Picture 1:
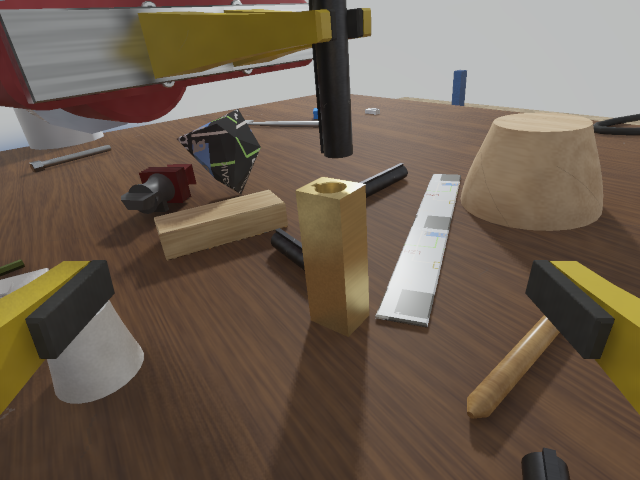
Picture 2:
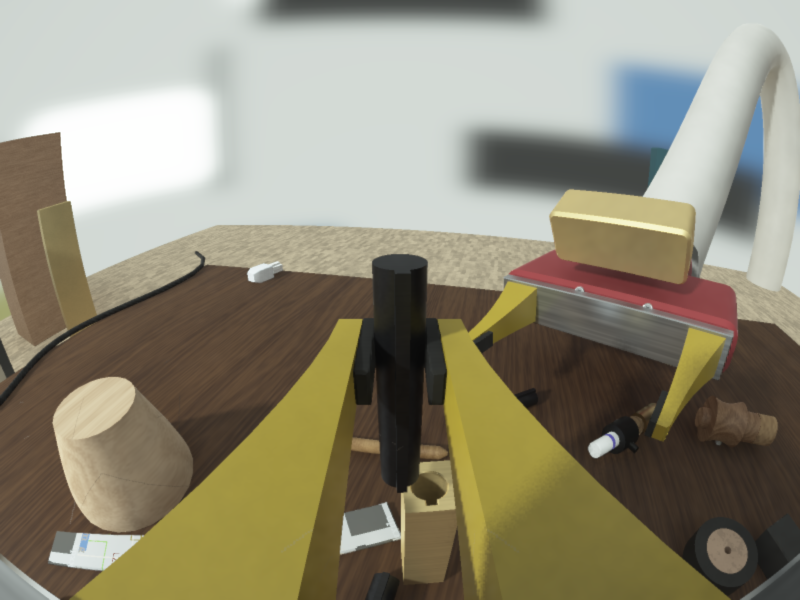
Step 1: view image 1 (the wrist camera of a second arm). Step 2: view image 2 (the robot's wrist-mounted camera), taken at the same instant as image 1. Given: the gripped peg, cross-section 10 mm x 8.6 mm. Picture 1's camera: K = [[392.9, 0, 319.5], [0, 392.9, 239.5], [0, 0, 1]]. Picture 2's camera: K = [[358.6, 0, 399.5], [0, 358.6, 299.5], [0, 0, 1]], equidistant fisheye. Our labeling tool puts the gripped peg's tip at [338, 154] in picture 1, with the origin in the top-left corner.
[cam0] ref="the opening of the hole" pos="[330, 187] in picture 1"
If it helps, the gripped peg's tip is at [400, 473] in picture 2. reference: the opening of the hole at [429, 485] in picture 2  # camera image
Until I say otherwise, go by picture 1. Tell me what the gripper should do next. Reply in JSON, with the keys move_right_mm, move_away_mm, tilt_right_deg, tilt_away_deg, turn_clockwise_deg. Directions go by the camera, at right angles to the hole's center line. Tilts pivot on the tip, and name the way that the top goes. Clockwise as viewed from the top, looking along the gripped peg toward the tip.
{"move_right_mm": -3.1, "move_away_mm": -6.8, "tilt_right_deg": 0, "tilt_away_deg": 0, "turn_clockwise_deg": 1}

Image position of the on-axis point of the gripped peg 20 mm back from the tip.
[334, 81]

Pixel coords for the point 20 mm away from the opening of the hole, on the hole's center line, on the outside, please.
[325, 116]

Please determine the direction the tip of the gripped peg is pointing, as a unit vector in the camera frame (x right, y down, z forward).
[0.08, 0.88, 0.47]

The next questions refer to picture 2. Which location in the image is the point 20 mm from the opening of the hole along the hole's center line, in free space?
[434, 428]

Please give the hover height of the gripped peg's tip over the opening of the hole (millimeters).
8

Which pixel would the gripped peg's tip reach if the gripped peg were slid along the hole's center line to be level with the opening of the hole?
[400, 492]

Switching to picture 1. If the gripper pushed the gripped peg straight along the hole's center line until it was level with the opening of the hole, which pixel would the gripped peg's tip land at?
[340, 178]
